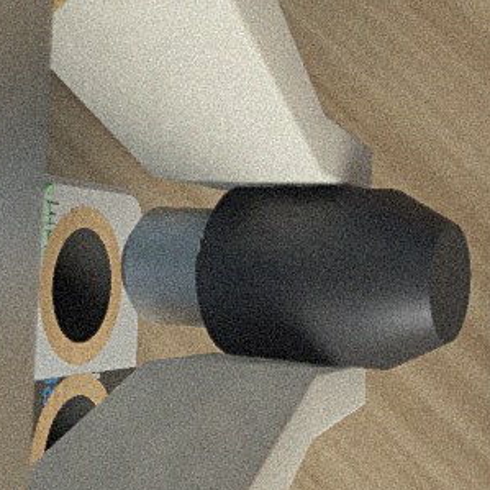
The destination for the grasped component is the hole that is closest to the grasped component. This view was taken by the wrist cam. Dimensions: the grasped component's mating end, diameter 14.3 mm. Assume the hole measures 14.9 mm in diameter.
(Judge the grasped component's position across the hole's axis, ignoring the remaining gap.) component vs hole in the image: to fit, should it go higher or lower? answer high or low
low
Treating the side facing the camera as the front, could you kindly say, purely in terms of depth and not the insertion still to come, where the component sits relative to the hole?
In front of it
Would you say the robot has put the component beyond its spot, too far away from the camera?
No
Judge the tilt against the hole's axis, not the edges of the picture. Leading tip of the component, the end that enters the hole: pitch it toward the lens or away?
Toward the lens
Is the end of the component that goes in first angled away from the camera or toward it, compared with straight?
away
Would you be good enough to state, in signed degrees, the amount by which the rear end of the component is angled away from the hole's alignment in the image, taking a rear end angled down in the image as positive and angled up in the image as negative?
+2°
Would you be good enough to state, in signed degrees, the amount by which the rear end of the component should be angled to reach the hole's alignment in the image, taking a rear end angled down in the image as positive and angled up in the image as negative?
-2°
